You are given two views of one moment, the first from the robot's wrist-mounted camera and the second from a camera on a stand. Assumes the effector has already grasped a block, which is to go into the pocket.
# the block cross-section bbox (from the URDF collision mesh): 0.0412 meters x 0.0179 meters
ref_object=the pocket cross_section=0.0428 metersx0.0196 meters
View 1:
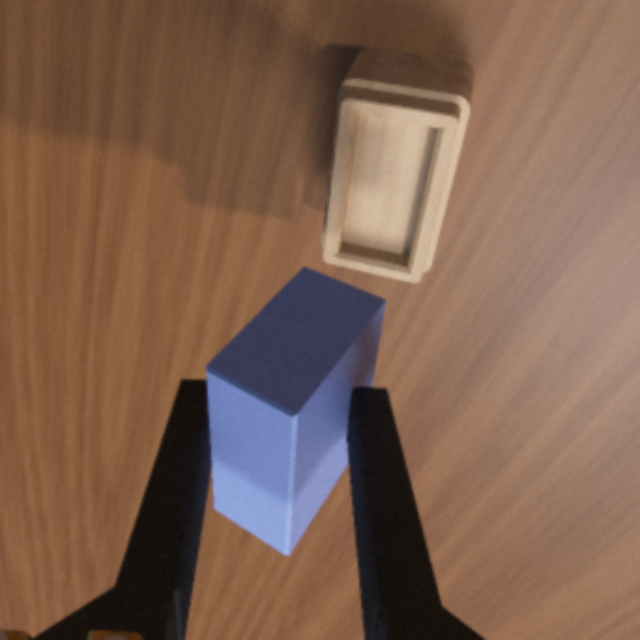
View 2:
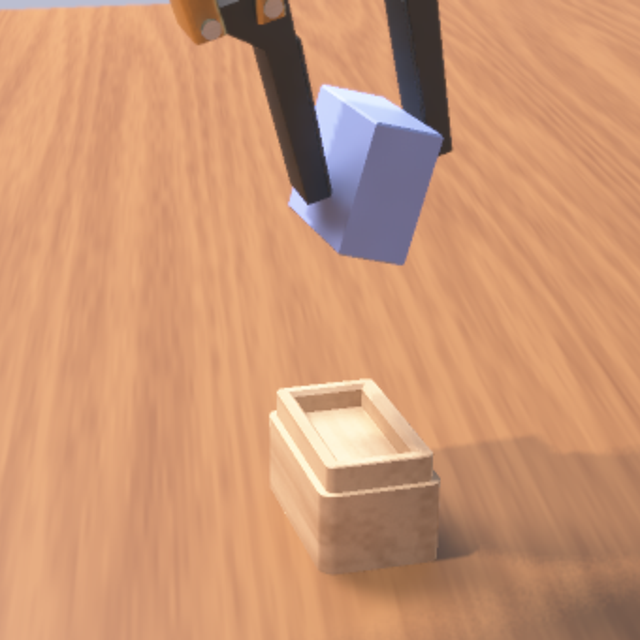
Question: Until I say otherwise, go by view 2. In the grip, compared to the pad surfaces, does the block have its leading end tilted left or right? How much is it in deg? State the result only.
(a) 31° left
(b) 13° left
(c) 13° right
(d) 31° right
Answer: a

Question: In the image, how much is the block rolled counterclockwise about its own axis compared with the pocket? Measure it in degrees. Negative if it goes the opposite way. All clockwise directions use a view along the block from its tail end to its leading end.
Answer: 2

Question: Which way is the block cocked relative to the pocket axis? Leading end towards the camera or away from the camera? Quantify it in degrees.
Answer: towards, 5°

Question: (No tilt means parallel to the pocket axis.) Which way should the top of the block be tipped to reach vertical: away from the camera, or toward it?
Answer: toward

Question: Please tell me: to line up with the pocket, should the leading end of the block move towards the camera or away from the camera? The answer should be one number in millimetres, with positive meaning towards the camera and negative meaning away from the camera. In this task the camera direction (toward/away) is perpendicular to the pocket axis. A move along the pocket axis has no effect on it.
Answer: 10.5

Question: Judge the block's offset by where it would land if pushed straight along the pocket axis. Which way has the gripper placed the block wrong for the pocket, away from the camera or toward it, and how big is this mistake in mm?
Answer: Away from the camera, 10.5 mm.

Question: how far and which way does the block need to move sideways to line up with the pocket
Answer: 2.9 mm right

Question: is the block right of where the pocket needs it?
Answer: no
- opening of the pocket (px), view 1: [383, 197]
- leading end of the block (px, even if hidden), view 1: [337, 355]
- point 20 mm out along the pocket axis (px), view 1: [369, 241]
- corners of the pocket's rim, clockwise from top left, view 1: [356, 116], [438, 130], [407, 269], [337, 254]
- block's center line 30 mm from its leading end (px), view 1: [258, 455]
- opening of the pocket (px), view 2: [351, 420]
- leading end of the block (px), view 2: [343, 235]
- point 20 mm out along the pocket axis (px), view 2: [352, 350]
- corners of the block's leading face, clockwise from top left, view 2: [290, 207], [347, 218], [400, 265], [339, 255]
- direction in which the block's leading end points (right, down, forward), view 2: [-0.23, 0.90, 0.38]
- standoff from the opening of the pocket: 47.5 mm
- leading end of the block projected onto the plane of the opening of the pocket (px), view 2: [340, 403]
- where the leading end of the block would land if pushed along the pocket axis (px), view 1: [375, 231]
